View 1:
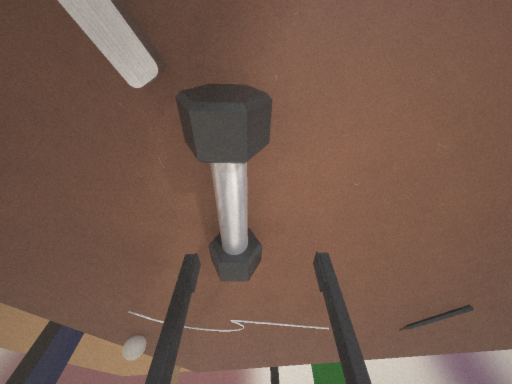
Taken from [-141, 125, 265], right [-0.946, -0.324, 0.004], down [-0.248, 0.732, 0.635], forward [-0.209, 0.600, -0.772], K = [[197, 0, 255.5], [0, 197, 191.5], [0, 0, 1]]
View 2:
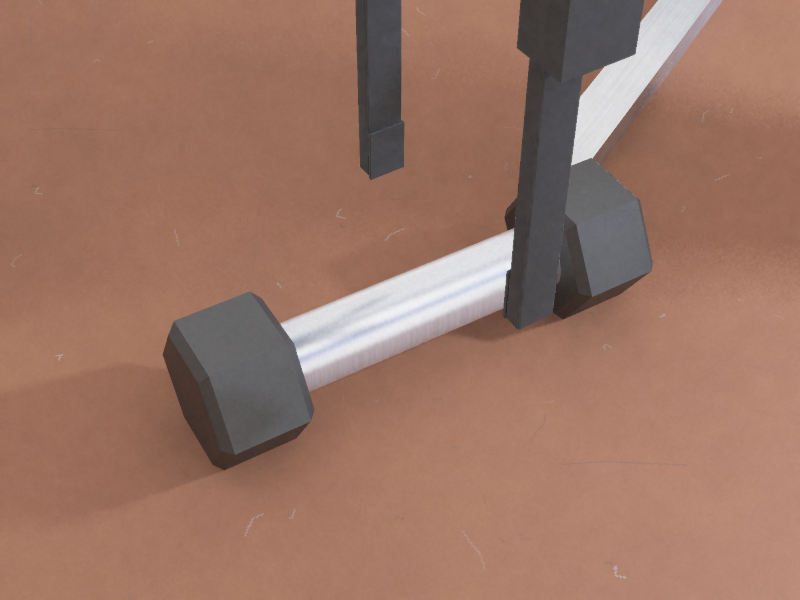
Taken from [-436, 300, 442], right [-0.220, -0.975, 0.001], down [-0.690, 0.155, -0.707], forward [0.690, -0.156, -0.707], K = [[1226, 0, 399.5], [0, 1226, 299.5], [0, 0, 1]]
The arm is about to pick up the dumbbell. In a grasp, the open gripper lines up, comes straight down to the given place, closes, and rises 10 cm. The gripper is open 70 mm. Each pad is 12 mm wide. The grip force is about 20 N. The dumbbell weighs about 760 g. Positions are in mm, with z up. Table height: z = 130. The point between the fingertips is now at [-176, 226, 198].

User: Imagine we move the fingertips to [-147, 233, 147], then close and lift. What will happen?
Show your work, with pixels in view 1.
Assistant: Open fingertips: [175, 200] and [263, 199]
Their height above the table: 17 mm
Way in: clear.
The fingers overlap it by 17 mm from their tips.
Width at the pads: 23 mm
Once gripped, the pads press on it head-on.
Weight: about 760 g
Center of mass: [232, 205], 2 mm horizontally from the middle of where it's gripped
The pads can hold that.
Answer: It's held firmly, and lifts cleanly.

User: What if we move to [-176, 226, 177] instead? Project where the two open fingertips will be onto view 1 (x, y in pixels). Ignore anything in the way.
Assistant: [206, 231] and [307, 230]

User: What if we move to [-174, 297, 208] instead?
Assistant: [180, 317] and [269, 316]

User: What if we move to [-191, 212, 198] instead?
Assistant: [228, 250] and [348, 249]

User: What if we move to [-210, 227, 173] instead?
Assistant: [251, 237] and [345, 236]
